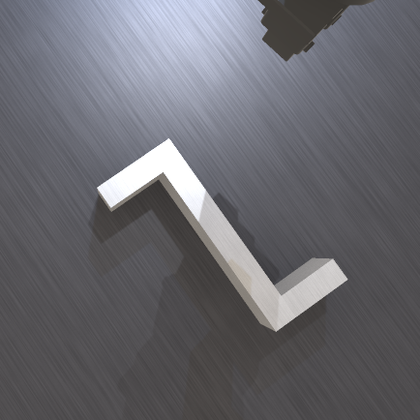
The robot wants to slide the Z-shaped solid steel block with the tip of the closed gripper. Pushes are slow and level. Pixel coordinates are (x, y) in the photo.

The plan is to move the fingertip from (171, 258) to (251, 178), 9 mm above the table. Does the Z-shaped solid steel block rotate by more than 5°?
Yes.
